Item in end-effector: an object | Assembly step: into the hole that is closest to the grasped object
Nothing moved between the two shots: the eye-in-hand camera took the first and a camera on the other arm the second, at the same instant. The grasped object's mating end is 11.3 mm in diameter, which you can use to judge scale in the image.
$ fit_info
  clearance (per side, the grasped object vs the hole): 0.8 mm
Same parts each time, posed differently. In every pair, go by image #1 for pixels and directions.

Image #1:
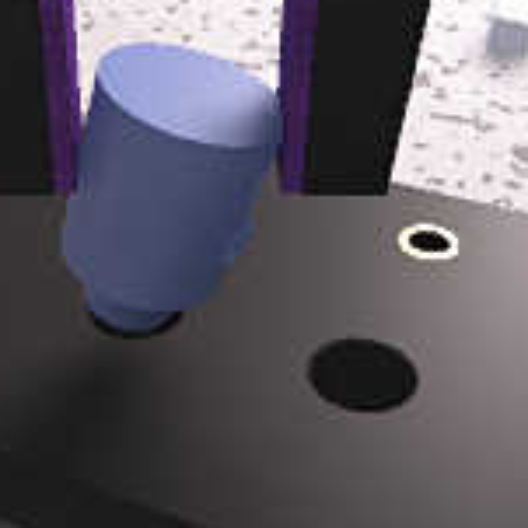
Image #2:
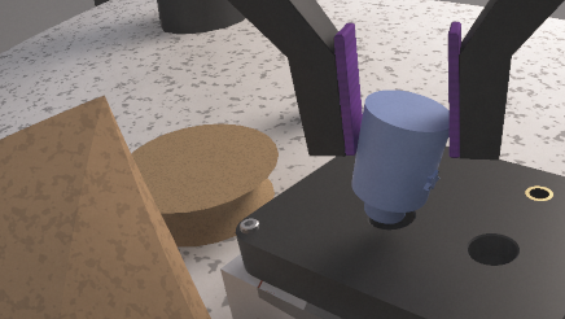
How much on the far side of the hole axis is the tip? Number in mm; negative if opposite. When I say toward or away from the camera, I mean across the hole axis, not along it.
-6.0
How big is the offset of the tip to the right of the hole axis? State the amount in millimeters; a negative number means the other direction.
-1.0
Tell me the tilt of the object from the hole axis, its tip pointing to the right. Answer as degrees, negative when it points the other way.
-15.6
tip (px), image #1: (127, 302)
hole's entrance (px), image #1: (135, 305)

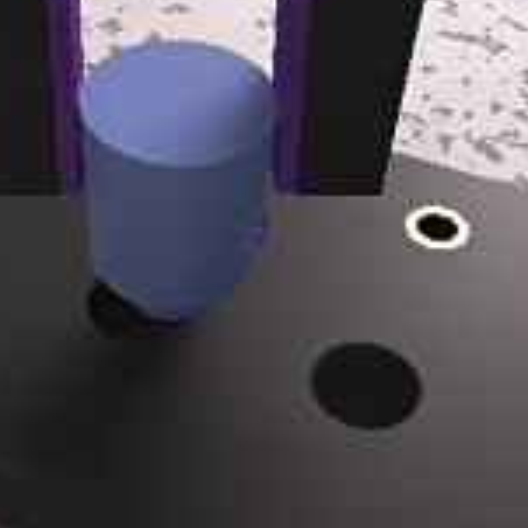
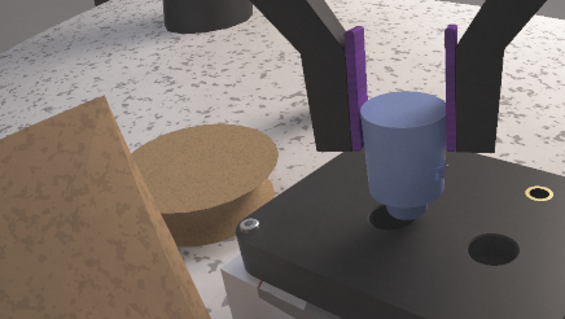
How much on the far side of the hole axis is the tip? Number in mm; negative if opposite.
0.0
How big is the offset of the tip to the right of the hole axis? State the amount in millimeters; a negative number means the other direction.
4.5
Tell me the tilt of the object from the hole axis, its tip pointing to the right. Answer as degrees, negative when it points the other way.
-1.6
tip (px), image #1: (169, 287)
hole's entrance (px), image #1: (135, 301)

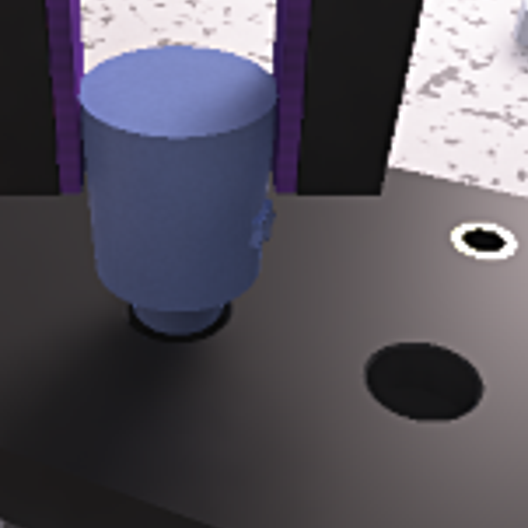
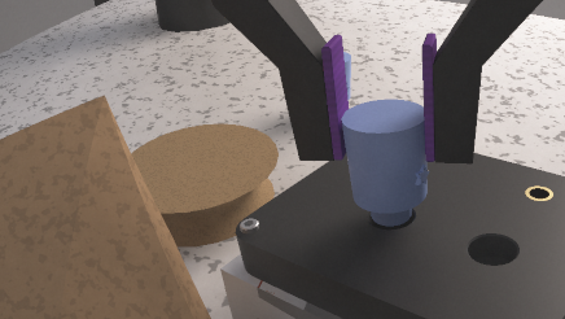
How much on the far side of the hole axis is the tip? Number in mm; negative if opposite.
0.0
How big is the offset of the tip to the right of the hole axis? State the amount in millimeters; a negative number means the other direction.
0.0
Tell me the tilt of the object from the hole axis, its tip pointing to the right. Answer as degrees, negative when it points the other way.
0.0
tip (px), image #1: (178, 306)
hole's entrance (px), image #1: (178, 307)

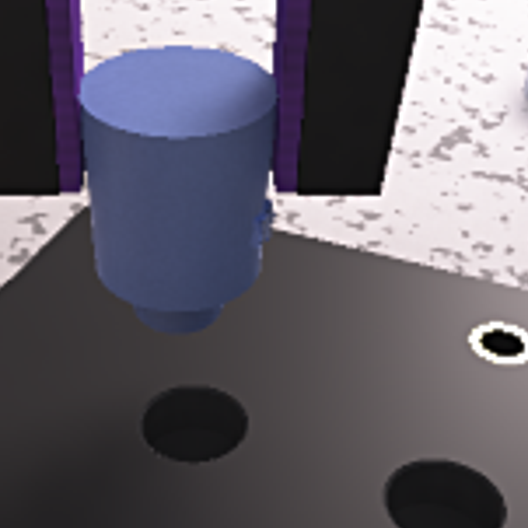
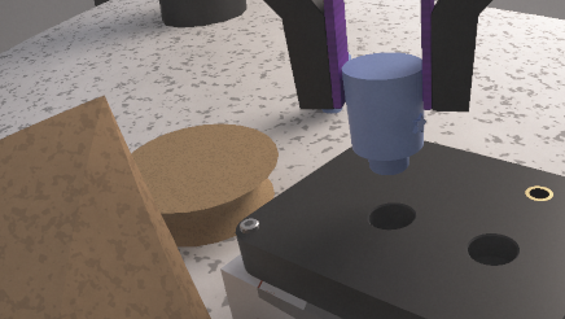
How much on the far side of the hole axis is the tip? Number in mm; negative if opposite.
10.2
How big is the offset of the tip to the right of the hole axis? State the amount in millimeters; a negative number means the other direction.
-1.7
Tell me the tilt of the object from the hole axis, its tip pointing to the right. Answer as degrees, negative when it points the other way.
-0.8
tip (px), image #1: (178, 306)
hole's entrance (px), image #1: (192, 422)

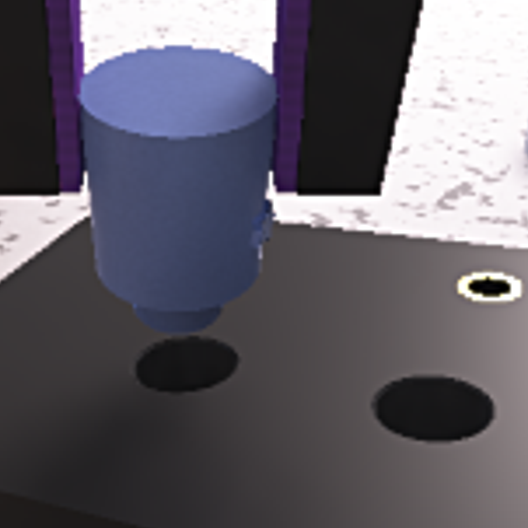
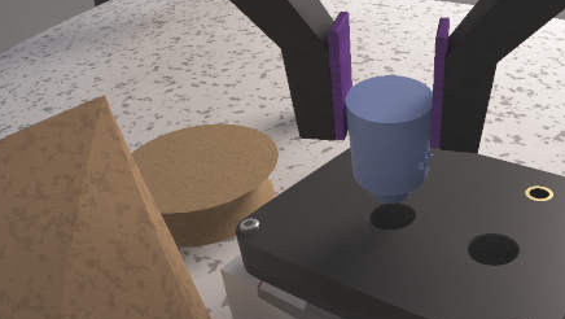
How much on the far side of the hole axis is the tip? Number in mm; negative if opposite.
2.8
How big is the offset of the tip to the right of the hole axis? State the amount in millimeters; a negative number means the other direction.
-0.1
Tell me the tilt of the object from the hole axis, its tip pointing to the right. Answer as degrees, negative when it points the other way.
-4.2
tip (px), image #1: (178, 306)
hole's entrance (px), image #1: (184, 363)

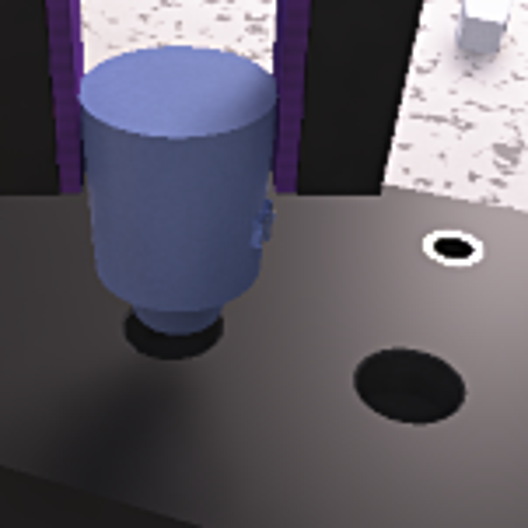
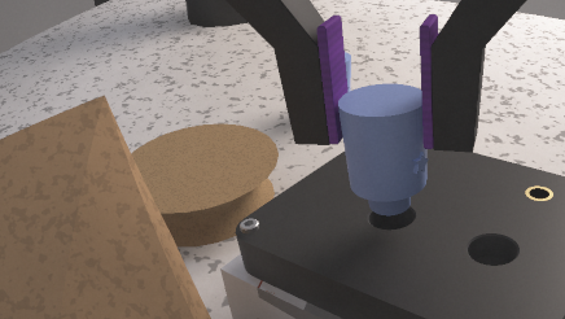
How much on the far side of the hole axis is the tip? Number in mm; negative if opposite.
-3.5
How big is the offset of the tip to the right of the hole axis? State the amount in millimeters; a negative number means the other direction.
0.8
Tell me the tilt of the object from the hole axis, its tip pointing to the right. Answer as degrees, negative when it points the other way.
0.0
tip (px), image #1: (178, 306)
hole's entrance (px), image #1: (172, 325)
